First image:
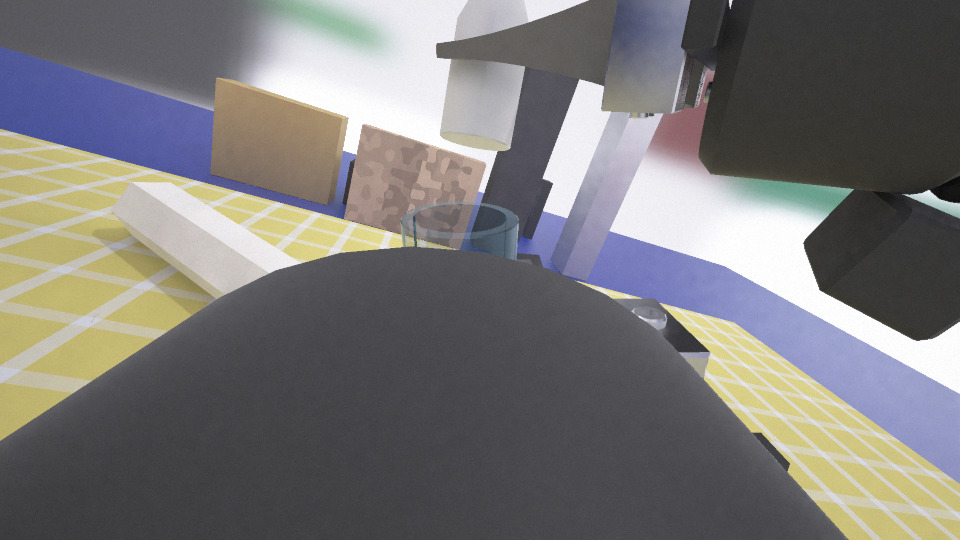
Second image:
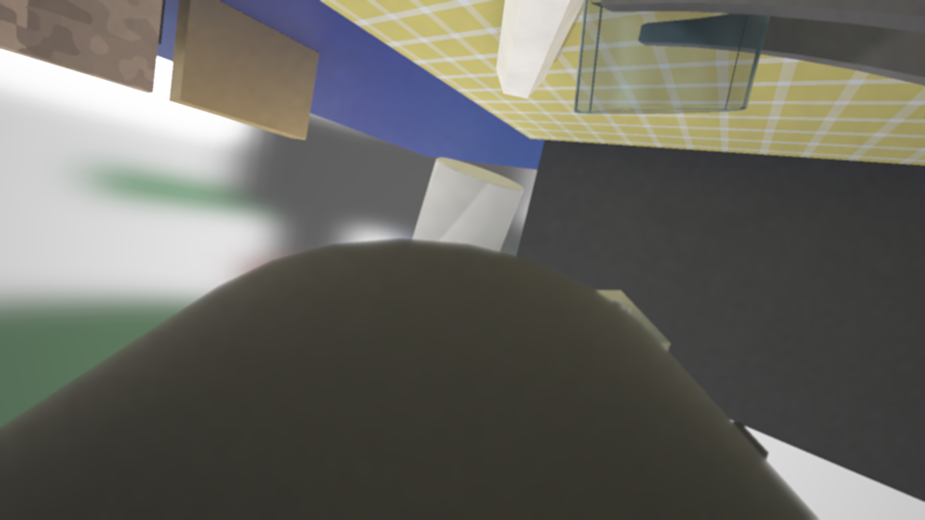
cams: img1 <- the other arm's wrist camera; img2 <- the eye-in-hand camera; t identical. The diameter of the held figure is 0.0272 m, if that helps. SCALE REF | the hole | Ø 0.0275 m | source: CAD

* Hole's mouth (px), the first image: (460, 216)
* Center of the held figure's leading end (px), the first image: (474, 142)
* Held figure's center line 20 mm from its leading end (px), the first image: (484, 87)
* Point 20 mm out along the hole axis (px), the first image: (459, 146)
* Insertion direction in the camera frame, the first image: [-0.01, 0.90, 0.43]
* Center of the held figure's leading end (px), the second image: (480, 172)
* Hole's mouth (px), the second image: (652, 111)
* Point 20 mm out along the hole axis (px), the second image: (637, 199)
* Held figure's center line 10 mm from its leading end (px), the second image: (469, 204)
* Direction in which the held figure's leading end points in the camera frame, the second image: [0.32, -0.88, -0.34]
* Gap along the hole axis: 1.6 cm
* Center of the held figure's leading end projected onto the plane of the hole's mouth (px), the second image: (481, 115)
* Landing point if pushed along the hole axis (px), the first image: (474, 184)
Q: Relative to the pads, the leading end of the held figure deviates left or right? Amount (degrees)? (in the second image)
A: Right, 19°
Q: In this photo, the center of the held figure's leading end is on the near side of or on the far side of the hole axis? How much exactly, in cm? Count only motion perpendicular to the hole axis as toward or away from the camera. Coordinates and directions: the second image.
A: Far side, 1.0 cm
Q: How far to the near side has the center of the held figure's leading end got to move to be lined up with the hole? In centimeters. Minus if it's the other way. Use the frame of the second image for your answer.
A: 1.0
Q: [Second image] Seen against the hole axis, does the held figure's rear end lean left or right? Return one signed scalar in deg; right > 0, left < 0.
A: -18
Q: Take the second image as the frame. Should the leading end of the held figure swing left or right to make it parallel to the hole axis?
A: Left
